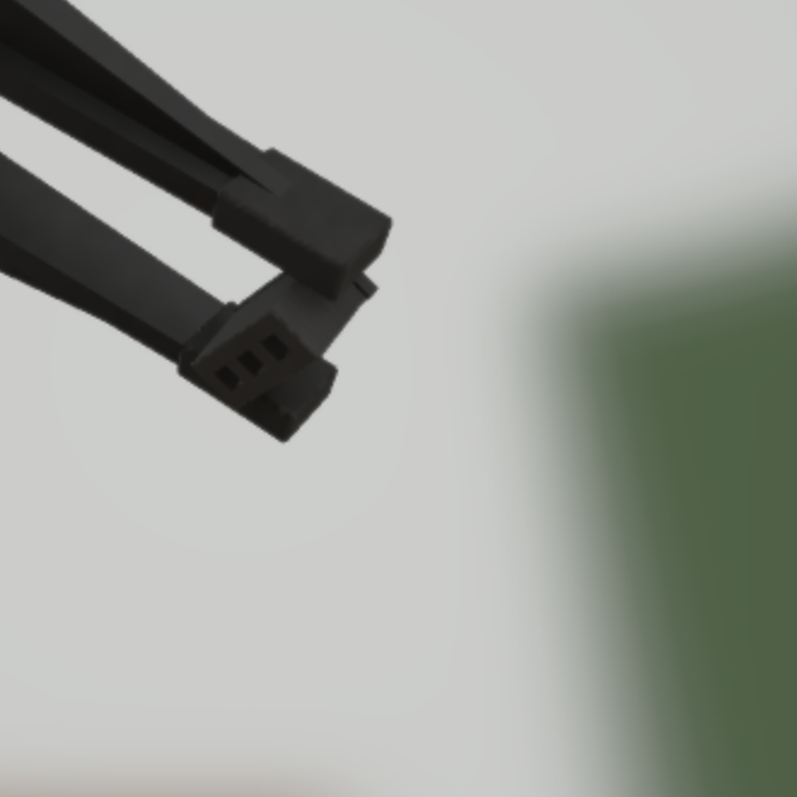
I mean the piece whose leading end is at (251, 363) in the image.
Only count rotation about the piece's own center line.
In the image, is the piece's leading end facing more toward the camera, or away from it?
Toward
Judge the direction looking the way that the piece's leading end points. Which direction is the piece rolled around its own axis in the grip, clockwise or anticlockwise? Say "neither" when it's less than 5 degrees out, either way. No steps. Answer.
Anticlockwise
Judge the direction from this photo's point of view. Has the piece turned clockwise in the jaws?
Yes
